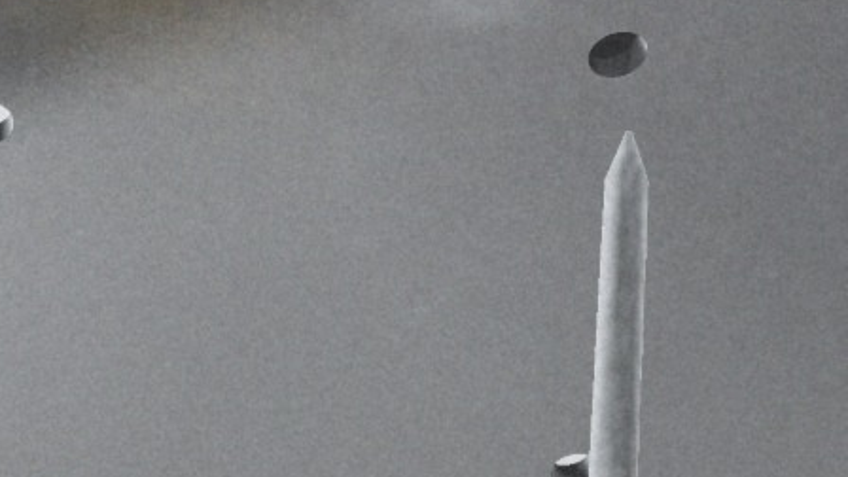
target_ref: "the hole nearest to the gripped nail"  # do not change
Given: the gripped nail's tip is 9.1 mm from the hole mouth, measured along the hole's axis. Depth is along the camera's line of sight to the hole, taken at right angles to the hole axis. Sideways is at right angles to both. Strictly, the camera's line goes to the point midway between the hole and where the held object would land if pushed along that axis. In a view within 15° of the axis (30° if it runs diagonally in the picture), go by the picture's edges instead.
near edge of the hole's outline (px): (608, 35)
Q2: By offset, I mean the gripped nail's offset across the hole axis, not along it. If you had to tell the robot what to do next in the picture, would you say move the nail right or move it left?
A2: I'd say move it right.
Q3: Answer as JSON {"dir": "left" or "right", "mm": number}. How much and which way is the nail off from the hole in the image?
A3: {"dir": "left", "mm": 1.6}
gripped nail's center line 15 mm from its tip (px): (620, 324)
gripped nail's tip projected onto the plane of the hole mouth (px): (590, 53)
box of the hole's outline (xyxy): [588, 31, 647, 77]
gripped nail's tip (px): (629, 131)
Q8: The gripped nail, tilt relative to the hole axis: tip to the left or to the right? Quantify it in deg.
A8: 22 degrees right
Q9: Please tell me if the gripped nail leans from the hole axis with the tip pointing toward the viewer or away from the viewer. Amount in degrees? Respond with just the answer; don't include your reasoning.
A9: 9 degrees toward
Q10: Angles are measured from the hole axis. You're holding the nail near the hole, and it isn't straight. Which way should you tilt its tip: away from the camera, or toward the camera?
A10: away
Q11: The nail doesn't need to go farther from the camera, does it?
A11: Yes, it does.
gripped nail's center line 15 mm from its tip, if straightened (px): (704, 285)
